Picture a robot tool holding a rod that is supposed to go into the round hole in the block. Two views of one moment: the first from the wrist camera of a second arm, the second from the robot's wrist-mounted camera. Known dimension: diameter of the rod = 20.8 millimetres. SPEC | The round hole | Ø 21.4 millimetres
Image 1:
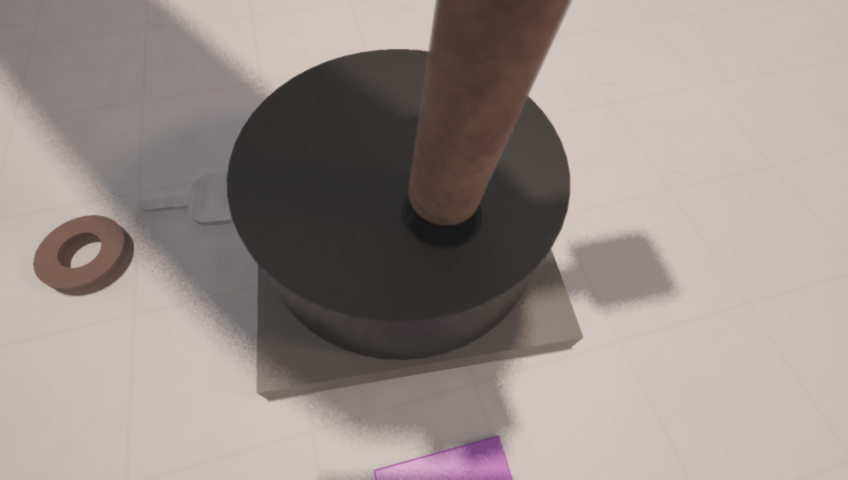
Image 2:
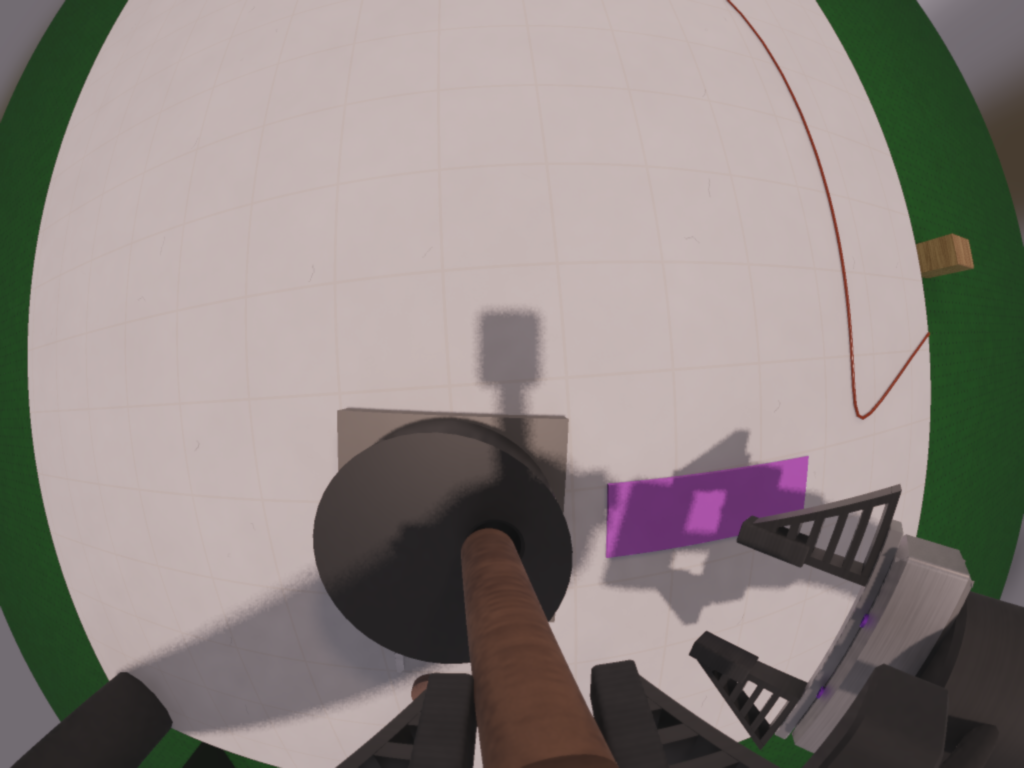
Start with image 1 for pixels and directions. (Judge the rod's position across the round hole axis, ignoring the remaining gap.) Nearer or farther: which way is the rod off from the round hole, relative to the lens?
Farther
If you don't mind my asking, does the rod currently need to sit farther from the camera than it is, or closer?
closer
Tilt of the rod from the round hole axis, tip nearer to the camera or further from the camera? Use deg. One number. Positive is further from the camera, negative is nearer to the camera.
5
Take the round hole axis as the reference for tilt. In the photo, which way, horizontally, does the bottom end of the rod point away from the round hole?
Left
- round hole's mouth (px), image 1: x=442, y=213
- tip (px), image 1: x=444, y=193
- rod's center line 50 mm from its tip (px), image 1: x=484, y=57
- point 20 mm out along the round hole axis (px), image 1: x=447, y=172
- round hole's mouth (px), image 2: x=494, y=547
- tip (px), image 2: x=488, y=553
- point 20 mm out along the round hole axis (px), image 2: x=494, y=570
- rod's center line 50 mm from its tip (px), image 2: x=505, y=621
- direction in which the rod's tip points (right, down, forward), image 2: [-0.13, 0.04, 0.99]
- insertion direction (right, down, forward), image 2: [-0.03, -0.01, 1.00]
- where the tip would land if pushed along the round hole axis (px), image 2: x=488, y=545
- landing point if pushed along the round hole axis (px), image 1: x=442, y=207
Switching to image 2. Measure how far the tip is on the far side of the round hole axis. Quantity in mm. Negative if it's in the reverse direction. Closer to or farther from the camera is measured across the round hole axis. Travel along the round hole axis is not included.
-1
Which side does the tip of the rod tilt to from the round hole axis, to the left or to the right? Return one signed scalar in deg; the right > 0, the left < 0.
-6
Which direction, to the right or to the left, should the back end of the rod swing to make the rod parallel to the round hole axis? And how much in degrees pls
left, 6°
